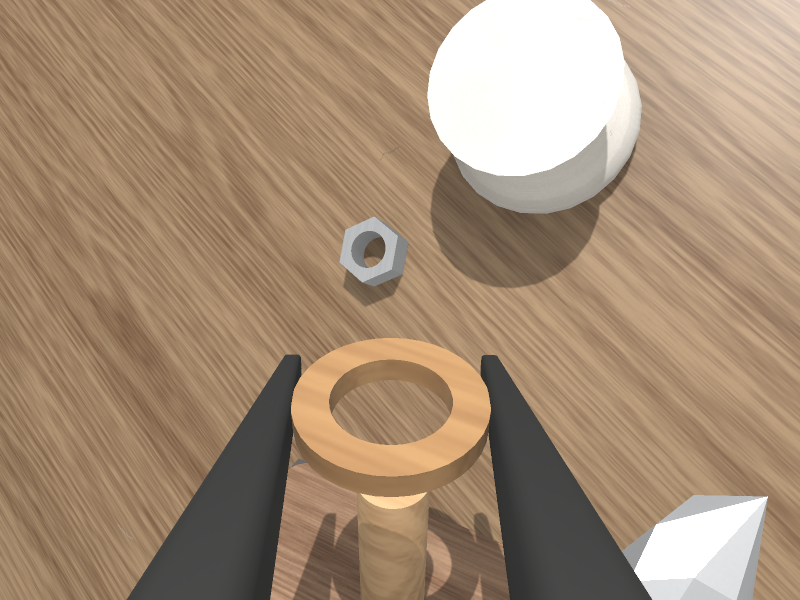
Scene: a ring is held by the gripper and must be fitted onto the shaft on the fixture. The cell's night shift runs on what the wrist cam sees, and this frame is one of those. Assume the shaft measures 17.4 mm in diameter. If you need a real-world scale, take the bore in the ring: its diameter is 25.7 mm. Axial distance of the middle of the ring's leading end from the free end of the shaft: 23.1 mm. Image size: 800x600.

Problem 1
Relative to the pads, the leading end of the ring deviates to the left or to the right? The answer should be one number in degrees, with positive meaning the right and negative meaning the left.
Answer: 0
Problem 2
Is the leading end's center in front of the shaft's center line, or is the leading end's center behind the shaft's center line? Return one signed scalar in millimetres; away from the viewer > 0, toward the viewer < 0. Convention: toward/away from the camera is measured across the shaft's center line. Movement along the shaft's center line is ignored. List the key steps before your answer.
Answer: Leading end at (390, 420), shaft at (393, 478)
Gap along the axis ≈ 23.1 mm
Pushed straight on, it lands at (390, 492)
Its miss has a component of 13.6 px toward the viewer
Scale that way ≈ 3.38 px/mm
Offset = 13.6 / 3.38 = 4.0 mm
Answer: -4.0
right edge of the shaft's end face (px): (430, 479)
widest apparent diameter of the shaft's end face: 74 px
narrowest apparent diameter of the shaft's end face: 57 px
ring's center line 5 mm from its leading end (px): (391, 402)
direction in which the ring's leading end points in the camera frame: [-0.01, 0.82, 0.58]
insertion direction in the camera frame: [-0.01, 0.82, 0.58]
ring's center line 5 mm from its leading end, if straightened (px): (391, 402)
